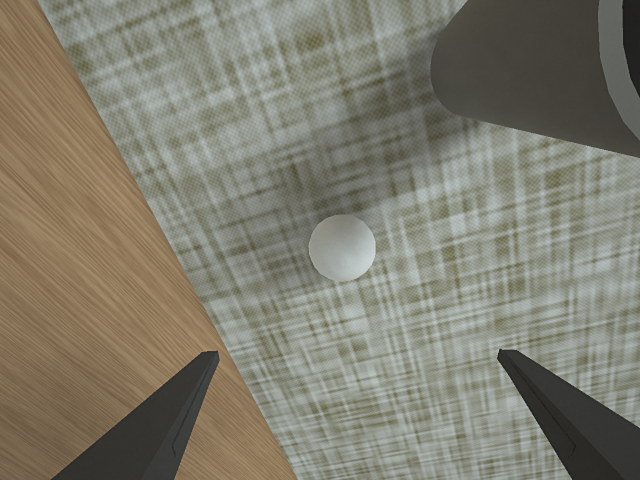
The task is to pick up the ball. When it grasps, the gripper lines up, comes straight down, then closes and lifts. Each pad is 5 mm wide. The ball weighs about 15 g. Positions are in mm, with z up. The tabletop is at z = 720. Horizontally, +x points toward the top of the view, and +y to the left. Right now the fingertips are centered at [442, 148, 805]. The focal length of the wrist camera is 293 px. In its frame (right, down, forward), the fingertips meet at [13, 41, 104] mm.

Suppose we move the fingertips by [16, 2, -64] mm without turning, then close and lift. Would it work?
Yes.
